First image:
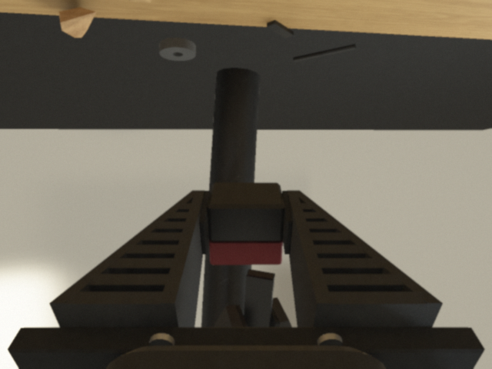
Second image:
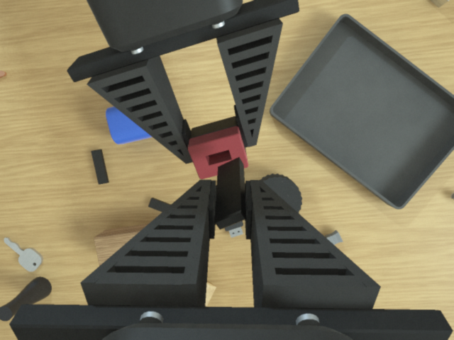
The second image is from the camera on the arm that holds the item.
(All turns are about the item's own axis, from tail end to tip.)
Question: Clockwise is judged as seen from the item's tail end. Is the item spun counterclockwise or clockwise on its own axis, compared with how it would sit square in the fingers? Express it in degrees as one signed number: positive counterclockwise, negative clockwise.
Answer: +29

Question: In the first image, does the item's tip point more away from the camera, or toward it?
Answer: Toward

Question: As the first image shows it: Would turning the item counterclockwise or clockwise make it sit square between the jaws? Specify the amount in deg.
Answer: 29° counterclockwise

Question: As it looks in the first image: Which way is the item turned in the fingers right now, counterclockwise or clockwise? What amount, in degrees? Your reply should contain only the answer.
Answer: 29° clockwise

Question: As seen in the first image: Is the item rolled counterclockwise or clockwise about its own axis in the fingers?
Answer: Clockwise
